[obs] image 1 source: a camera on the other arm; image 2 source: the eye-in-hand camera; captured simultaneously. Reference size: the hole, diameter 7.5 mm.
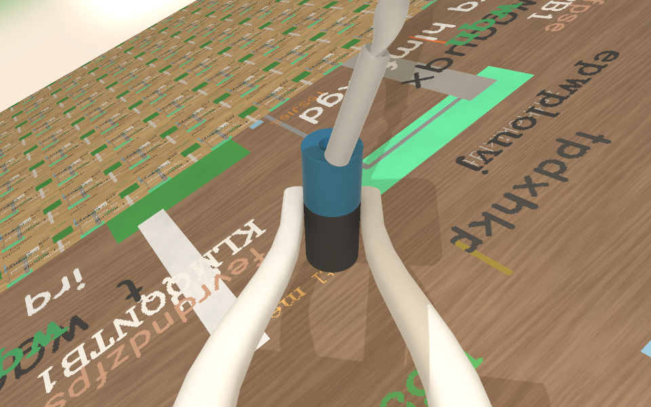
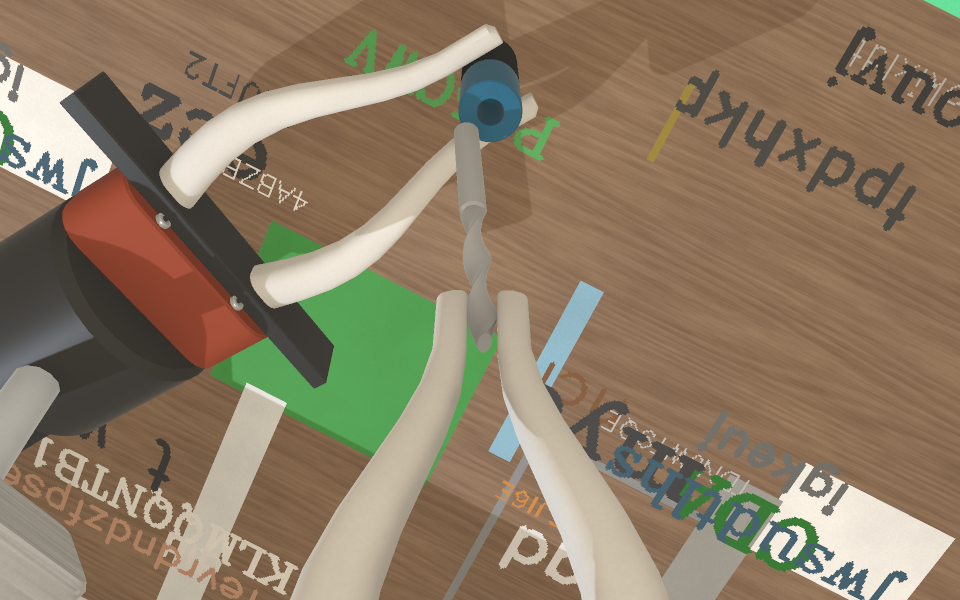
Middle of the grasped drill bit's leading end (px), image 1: (336, 159)
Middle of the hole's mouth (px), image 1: (332, 144)
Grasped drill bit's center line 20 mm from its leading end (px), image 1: (359, 96)
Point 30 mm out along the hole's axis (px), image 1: (332, 38)
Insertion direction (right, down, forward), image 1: [0.01, 0.75, 0.66]
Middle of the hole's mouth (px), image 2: (490, 112)
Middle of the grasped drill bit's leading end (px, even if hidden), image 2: (466, 131)
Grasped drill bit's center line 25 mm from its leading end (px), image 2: (471, 192)
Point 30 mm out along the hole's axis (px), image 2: (491, 156)
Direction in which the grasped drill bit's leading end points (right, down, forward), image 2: [-0.07, -0.75, 0.65]
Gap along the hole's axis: 1 mm
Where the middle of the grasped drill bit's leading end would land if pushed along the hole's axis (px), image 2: (466, 129)
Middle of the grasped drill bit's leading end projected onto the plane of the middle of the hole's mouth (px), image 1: (336, 162)
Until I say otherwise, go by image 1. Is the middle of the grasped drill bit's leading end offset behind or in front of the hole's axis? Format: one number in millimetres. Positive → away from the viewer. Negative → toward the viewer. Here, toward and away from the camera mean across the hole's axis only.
-8
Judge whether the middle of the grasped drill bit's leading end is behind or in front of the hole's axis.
In front
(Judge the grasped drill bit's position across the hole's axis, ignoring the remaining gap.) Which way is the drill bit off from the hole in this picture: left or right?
right
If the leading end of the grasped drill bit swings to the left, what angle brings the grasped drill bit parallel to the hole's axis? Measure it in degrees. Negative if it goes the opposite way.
-16
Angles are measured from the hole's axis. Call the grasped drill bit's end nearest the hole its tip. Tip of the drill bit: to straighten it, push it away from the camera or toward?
Toward
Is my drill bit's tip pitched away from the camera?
Yes.
